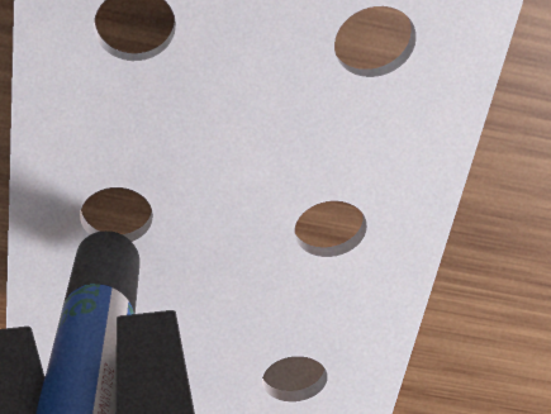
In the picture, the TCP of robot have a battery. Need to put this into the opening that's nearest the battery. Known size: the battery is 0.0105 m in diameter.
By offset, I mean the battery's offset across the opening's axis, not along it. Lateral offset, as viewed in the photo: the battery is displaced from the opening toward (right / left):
Left

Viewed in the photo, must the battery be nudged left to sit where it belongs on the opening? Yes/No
No

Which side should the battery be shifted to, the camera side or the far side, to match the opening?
The camera side, 5.1 mm.

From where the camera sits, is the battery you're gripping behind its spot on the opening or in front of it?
Behind

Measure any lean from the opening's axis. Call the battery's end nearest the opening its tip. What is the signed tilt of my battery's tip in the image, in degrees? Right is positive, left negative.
5°

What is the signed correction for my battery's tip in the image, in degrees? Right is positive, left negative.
-5°

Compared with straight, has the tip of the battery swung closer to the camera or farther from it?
farther

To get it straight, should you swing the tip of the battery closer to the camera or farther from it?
closer

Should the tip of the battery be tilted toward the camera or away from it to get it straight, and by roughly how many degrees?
Toward the camera, 13°
